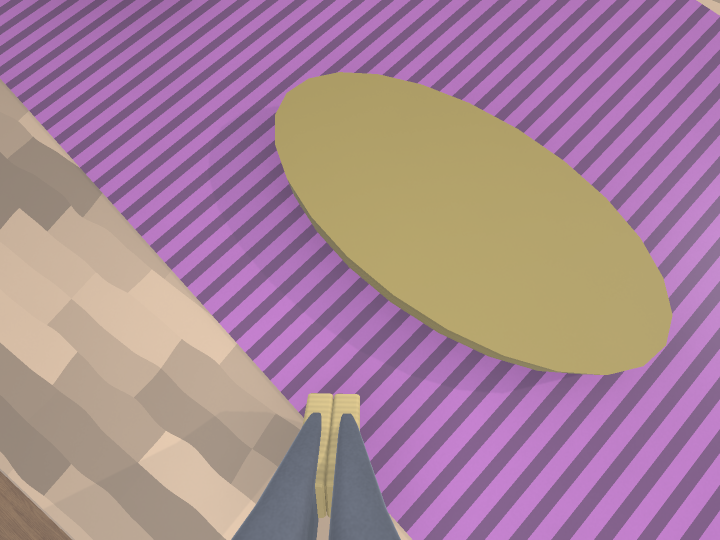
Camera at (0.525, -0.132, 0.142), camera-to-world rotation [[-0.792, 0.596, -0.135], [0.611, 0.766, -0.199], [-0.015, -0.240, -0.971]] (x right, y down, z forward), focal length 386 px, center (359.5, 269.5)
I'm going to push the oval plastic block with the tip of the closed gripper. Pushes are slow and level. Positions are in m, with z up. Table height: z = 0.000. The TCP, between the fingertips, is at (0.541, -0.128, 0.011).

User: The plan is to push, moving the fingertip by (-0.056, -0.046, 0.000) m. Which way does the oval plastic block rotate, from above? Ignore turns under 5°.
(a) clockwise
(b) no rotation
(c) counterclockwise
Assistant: a

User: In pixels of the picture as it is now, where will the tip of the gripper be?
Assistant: (382, 203)

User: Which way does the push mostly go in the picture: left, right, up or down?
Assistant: up

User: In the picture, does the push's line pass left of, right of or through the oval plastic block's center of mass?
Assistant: Left of it

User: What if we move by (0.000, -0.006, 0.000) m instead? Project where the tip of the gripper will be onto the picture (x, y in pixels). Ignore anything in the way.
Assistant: (323, 393)

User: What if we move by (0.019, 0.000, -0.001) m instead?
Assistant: (287, 447)

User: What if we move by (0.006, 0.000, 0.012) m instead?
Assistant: (315, 426)

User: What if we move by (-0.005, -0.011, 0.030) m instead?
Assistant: (313, 372)
